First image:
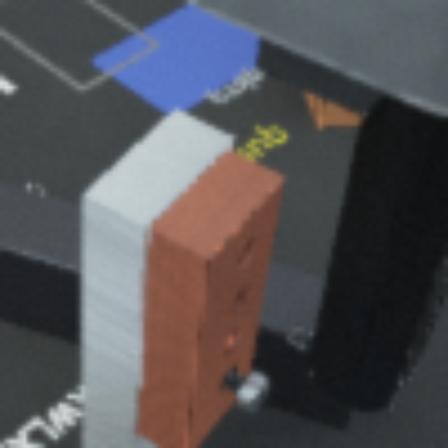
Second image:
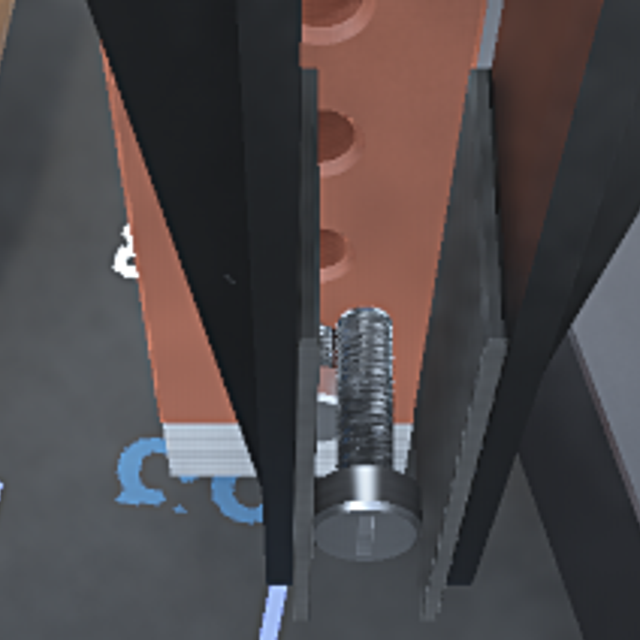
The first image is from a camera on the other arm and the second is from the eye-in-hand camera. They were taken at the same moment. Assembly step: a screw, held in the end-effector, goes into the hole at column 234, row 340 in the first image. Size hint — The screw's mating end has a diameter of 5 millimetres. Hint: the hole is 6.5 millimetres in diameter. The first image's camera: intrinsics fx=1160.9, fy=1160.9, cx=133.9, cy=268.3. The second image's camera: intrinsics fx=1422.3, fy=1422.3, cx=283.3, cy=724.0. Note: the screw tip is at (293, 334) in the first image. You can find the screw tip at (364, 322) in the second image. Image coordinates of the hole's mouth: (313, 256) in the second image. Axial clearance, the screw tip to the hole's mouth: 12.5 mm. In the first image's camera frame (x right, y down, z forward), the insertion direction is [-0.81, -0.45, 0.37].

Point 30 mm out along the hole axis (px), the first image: (347, 403)
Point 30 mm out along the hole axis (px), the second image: (315, 540)
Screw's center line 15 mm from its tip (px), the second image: (365, 469)
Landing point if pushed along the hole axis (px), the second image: (362, 205)
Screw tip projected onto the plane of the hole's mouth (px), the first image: (247, 308)
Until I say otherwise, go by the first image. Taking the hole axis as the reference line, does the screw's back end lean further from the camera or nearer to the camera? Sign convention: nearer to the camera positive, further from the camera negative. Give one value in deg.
3
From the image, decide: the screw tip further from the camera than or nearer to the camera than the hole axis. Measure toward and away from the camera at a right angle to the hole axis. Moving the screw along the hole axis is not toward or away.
Nearer
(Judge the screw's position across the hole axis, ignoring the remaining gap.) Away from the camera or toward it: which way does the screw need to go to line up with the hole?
away
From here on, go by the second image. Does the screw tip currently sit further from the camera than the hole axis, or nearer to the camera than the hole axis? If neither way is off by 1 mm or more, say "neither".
Nearer
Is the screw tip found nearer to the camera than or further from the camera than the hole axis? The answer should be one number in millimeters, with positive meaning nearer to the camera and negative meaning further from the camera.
7.2
